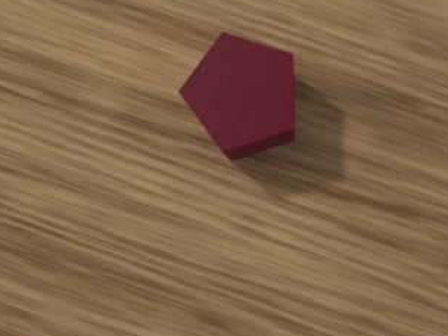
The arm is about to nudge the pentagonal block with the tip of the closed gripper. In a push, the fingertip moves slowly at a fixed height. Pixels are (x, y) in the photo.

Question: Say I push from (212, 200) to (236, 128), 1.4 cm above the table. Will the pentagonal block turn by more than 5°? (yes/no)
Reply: no
